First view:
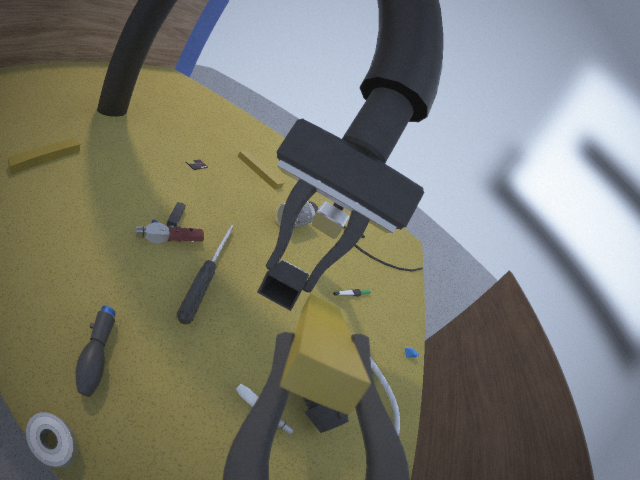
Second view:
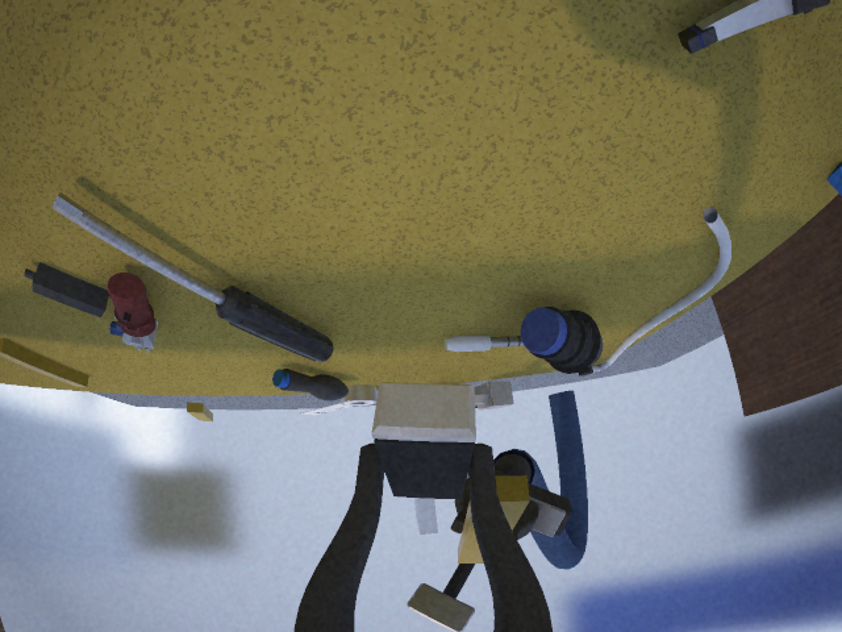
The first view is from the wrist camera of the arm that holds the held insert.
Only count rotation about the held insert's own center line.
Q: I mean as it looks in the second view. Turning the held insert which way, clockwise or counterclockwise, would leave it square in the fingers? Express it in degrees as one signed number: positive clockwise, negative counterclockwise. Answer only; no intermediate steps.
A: +26

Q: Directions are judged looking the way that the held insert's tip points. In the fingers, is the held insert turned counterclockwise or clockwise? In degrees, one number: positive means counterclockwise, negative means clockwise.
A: -26

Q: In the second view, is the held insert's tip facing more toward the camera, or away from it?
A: toward

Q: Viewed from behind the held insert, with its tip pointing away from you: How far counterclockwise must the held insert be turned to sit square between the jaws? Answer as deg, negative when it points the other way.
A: +26

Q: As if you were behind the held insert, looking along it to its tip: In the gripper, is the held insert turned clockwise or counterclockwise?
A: clockwise
